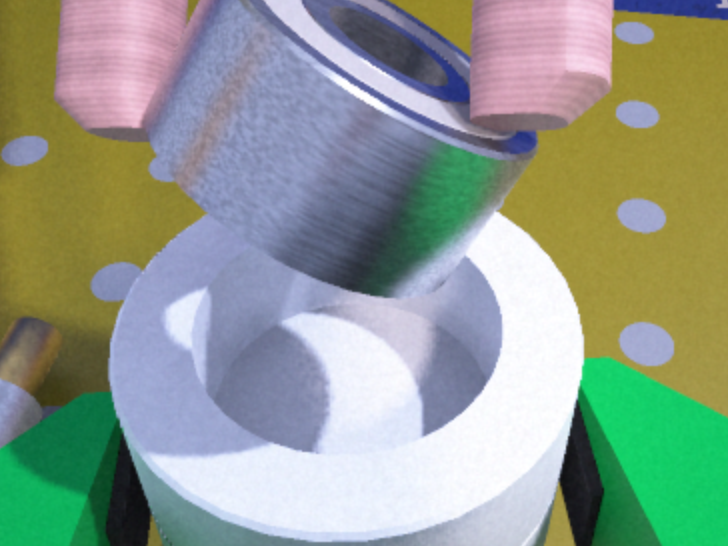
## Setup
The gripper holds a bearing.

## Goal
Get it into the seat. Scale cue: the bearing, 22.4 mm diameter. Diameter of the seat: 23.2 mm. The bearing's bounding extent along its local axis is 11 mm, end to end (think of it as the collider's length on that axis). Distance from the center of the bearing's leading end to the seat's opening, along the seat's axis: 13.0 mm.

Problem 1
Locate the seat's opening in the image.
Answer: (348, 322)

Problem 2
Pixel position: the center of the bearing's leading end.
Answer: (306, 183)

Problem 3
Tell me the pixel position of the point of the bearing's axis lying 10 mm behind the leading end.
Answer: (383, 56)

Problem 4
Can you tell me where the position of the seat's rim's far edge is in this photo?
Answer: (338, 217)

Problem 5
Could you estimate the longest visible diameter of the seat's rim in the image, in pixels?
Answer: 312 px

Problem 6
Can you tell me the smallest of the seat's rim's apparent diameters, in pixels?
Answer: 236 px

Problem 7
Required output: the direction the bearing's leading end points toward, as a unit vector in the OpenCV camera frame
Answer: [-0.51, 0.76, 0.39]

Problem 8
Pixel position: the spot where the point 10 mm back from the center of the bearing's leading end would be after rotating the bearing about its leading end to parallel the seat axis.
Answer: (295, 53)

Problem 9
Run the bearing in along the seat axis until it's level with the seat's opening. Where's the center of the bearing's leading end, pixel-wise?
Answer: (318, 314)

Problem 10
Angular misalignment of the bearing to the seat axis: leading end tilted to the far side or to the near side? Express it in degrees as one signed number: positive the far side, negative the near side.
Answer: -13

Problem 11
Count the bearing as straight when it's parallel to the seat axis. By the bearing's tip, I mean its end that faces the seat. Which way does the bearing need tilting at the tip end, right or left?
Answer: Right

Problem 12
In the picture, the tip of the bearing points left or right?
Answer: left

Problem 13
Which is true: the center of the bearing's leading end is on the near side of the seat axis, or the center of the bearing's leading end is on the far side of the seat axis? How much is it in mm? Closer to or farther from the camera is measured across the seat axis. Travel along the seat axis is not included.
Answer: Far side, 1.0 mm

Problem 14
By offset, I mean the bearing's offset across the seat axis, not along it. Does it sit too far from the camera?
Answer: Yes.

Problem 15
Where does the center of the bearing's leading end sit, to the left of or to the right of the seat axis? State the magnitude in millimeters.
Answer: Left, 2.2 mm

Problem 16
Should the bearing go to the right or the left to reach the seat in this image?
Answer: The right
